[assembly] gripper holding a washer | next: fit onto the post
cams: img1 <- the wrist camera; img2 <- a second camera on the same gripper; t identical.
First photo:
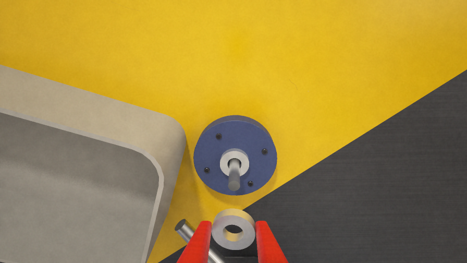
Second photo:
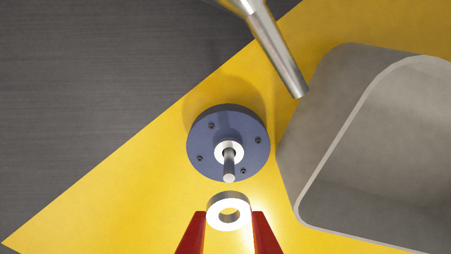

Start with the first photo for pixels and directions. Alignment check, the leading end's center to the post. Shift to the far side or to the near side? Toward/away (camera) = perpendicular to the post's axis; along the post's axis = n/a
near side
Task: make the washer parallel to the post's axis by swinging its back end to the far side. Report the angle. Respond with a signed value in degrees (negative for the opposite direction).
0
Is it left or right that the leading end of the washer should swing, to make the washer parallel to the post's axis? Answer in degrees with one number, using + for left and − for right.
6
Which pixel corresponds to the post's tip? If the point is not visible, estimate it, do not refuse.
(234, 185)
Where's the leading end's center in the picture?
(234, 225)
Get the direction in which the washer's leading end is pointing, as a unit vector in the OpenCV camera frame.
[0.11, -0.35, 0.93]
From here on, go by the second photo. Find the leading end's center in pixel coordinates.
(228, 206)
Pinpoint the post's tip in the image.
(229, 178)
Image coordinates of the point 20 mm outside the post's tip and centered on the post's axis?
(229, 205)
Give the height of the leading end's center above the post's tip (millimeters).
25.3
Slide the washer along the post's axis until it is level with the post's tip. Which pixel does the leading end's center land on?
(228, 171)
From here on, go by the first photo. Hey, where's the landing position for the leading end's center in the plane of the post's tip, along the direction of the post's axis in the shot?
(234, 193)
